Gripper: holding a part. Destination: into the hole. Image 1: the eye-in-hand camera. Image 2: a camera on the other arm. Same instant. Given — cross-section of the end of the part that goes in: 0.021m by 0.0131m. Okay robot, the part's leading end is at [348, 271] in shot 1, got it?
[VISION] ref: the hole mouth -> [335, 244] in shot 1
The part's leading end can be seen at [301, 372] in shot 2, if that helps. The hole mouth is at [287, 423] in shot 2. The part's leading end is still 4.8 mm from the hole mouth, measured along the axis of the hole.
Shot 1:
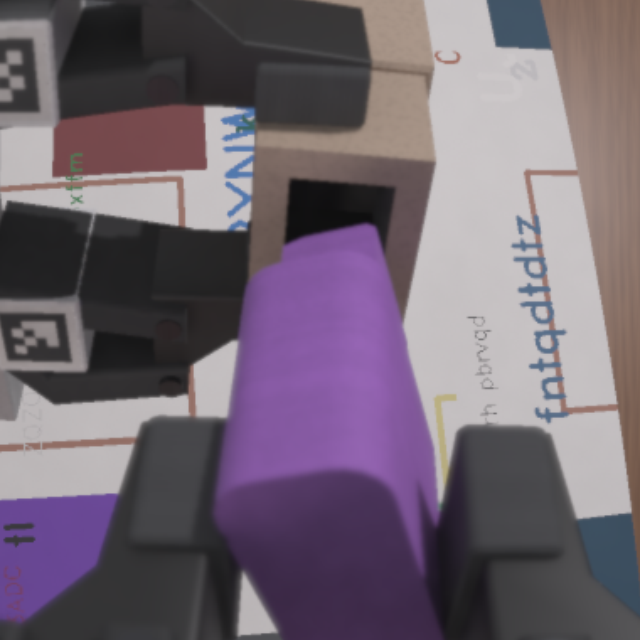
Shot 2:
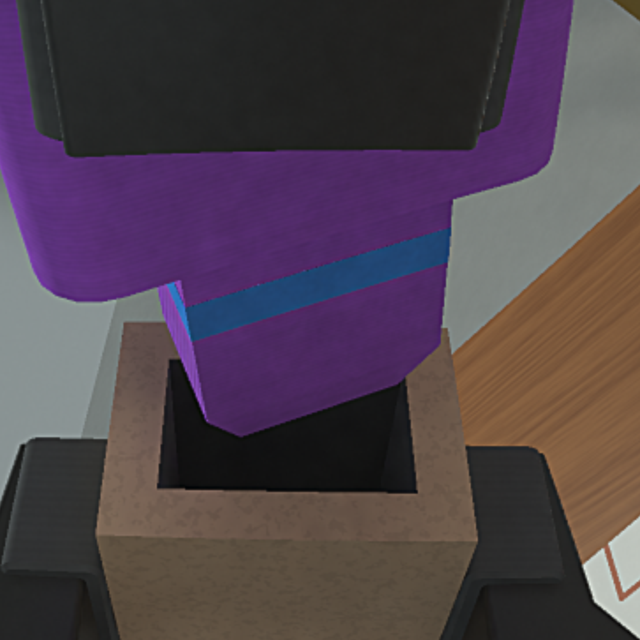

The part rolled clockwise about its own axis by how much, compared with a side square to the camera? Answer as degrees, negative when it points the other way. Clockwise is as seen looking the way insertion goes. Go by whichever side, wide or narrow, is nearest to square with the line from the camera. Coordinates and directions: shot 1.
-15
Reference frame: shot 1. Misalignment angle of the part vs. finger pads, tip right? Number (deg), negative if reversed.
+1
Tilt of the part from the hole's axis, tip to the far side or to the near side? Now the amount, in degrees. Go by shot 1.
Far side, 5°
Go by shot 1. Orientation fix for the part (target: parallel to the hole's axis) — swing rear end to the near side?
No
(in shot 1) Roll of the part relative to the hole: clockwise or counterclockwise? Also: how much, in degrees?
Counterclockwise, 20°
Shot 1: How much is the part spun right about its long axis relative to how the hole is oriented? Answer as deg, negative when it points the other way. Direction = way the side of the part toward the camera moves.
-20
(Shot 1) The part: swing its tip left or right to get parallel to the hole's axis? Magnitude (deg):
0°
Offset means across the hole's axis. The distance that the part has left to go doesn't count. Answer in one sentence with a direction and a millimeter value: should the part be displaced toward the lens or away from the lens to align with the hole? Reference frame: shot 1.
It should be displaced 1.3 mm toward the lens.
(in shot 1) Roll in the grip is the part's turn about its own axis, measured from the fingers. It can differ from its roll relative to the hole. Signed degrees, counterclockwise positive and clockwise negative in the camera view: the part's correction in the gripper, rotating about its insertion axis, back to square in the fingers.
-17°
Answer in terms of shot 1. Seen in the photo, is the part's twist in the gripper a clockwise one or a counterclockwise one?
It's a counterclockwise twist.
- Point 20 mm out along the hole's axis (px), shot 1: [333, 337]
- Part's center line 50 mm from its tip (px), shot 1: [344, 539]
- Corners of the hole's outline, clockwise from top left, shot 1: [288, 177], [396, 186], [376, 304], [279, 297]
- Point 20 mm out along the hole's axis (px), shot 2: [296, 267]
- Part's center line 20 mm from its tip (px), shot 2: [290, 206]
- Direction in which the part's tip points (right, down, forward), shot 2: [0.08, 0.63, 0.78]
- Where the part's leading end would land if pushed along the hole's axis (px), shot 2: [298, 405]
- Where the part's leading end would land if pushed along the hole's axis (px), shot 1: [348, 251]
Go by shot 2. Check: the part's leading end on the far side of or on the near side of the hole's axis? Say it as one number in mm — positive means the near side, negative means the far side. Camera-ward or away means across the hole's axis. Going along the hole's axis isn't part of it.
-2.2
